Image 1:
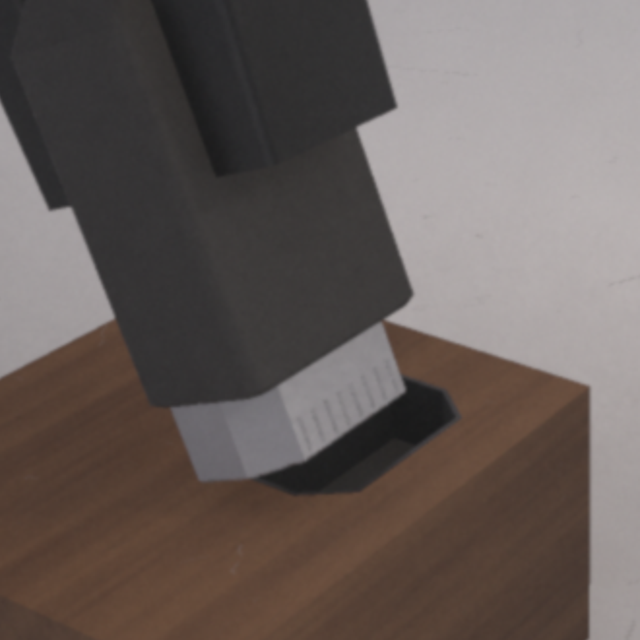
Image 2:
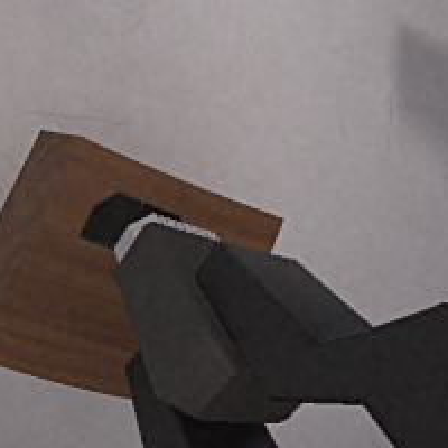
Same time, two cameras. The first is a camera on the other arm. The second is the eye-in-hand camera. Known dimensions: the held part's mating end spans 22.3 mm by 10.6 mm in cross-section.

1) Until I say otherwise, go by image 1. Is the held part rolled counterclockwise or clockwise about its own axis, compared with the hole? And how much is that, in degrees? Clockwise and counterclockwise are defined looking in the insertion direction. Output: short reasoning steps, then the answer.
Across its tip, its midline runs from (240, 480) to (385, 382)
Matched to the hole, that would run from (236, 480) to (389, 382)
So it's rolled about 3° counterclockwise
=> counterclockwise, 3 deg

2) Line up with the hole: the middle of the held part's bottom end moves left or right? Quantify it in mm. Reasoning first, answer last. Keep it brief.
Tip at (317, 429), hole at (363, 436)
Gap along the axis ≈ 4.0 mm
Pushed straight in, it lands at (320, 464)
Its miss has a component of 45.5 px left
Scale that way ≈ 10.27 px/mm
Offset = 45.5 / 10.27 = 4.4 mm
=> right, 4.4 mm

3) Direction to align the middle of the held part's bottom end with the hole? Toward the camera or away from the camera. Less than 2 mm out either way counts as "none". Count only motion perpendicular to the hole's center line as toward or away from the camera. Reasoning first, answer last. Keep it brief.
Image 1: tip at (317, 429), hole at (363, 436)
Image 2: tip at (171, 242), hole at (138, 229)
Let g be the gap along the axis, d the offset away from image 1's camera, and s the offset to the right in image 1
s ≈ -4.4 mm
In image 1 it looks 1.0 mm out along the axis: 0.86 g + 0.52 d + 0.01 s = 1.0
In image 2 it looks 7.5 mm out along the axis: 0.46 g - 0.62 d - 0.64 s = 7.5
Solving: g = 4.0 mm, d = -4.6 mm
=> away

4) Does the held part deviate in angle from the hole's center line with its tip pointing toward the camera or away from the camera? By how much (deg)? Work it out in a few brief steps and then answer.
If it were straight, the held part would be seen about 59° from end-on
It's seen about 75° from end-on
Its rear end leans 75 - 59 = 16° away from the camera, so its tip points toward the camera
=> toward, 16 deg
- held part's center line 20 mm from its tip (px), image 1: (245, 235)
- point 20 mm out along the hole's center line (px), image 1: (351, 256)
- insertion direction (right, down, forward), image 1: [-0.02, 0.88, 0.48]
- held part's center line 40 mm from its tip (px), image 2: (242, 367)
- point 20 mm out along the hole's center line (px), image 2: (184, 249)
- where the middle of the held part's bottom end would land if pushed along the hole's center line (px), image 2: (162, 238)

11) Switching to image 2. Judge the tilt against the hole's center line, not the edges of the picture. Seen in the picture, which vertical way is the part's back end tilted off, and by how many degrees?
Down, 18°

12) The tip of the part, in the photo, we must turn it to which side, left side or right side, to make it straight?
left
